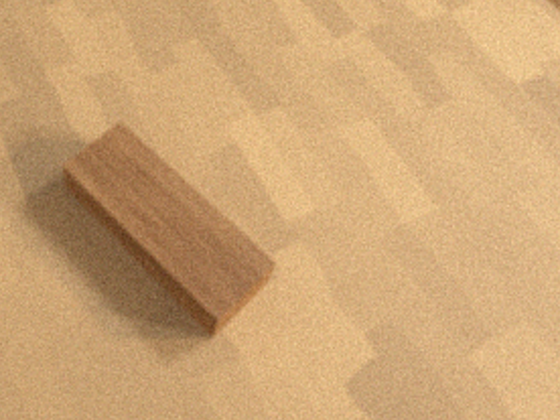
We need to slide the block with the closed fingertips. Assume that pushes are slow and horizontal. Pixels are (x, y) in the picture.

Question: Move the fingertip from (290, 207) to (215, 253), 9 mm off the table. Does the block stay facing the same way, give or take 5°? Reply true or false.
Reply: false
